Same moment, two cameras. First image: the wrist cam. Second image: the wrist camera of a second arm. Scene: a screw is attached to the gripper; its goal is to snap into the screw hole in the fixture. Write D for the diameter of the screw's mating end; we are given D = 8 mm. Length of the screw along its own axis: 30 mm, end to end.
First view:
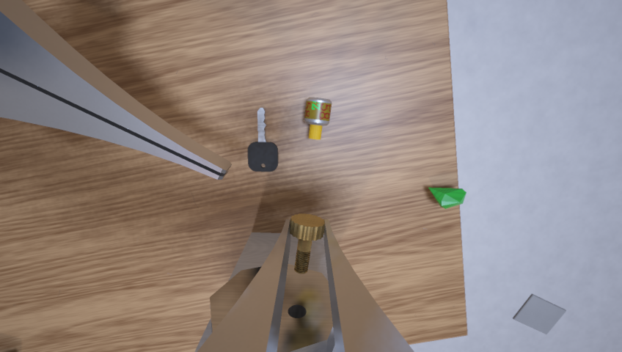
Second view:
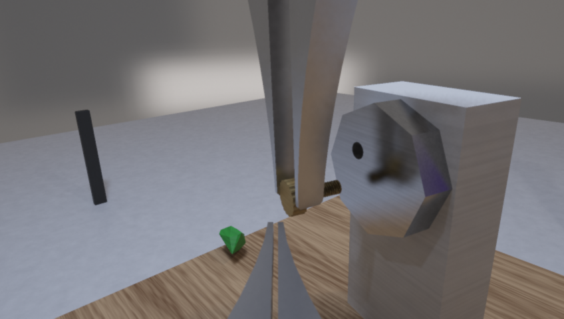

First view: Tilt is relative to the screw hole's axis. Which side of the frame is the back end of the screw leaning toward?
Right
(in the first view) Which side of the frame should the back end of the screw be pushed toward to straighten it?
Left
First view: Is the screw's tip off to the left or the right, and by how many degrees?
The left, 6°
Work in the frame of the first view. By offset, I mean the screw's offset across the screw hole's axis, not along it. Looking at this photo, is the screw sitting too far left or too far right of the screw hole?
It's sitting too far right.
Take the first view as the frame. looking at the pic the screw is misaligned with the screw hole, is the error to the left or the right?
to the right
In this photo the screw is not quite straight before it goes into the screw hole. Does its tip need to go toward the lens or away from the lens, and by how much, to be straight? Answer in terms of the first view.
Away from the lens, 2°
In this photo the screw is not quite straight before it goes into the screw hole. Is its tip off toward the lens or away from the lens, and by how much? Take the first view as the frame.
Toward the lens, 2°
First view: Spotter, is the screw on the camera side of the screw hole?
No
